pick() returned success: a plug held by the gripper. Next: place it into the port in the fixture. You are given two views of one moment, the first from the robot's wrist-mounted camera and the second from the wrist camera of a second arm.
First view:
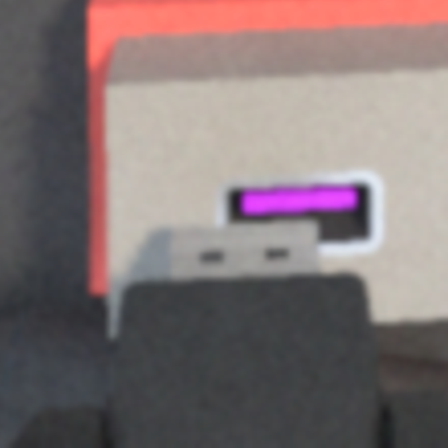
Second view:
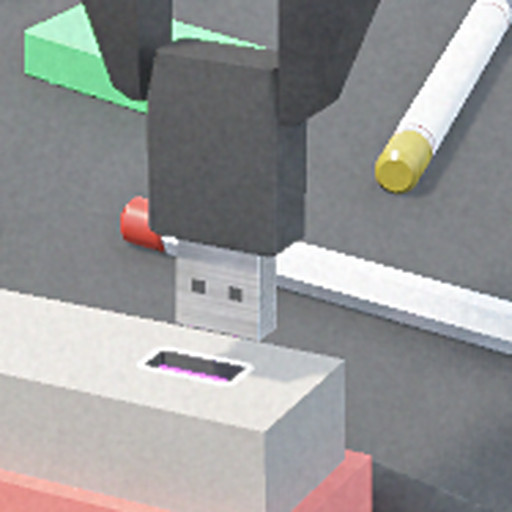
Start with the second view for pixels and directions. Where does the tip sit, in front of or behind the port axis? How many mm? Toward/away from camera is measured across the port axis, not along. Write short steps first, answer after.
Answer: The second view: tip at (226, 326), port at (194, 366)
The first view: tip at (244, 249), port at (299, 215)
Let g be the gap along the axis, d the offset away from the second view's camera, and s the offset to the right in the second view
s ≈ 4.2 mm
In the second view it looks 4.7 mm out along the axis: 0.9 g + 0.44 d = 4.7
In the first view it looks 2.0 mm out along the axis: 0.38 g + 0.84 d + 0.4 s = 2.0
Solving: g = 6.5 mm, d = -2.5 mm
So: 2.5 mm in front

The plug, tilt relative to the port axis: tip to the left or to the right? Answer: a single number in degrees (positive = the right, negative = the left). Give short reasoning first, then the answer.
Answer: Tip at (226, 326)
30 mm back along its center line: (226, 91)
If it were straight, that would be at (218, 95)
The difference has a component of 8.0 px to the right
At about 8.46 px/mm, that's 8.0 / 8.46 = 0.9 mm
Its tail end leans asin(0.9 / 30) = 2° that way, so its tip points to the left
So: -2

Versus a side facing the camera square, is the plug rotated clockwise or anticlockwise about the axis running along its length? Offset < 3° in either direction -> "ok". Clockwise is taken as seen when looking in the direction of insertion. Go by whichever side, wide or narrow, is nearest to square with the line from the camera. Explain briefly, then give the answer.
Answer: Across its tip, its midline runs from (185, 317) to (268, 335)
Square to the camera, that would run from (178, 327) to (274, 326)
So it's rolled about 30° clockwise
So: clockwise

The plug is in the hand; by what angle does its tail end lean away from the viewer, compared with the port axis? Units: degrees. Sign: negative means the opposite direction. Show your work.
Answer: Tip at (226, 326)
30 mm back along its center line: (226, 91)
If it were straight, that would be at (218, 95)
The difference has a component of 3.3 px away from the viewer
At about 2.99 px/mm, that's 3.3 / 2.99 = 1.1 mm
Its tail end leans asin(1.1 / 30) = 2° that way, so its tip points toward the viewer
So: 2
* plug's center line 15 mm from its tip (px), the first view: (245, 345)
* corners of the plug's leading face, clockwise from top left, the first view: (171, 225), (316, 219), (316, 273), (172, 279)
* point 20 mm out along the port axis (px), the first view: (311, 322)
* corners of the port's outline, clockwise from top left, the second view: (141, 365), (162, 349), (248, 367), (228, 384)
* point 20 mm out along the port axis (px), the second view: (188, 219)
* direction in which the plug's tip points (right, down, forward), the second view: [0.04, 0.83, 0.56]
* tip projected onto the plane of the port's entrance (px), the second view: (227, 373)
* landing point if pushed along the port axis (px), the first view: (243, 217)

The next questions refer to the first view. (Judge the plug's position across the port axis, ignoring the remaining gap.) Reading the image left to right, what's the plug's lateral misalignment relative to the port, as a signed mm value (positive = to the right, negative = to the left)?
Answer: -4.9 mm
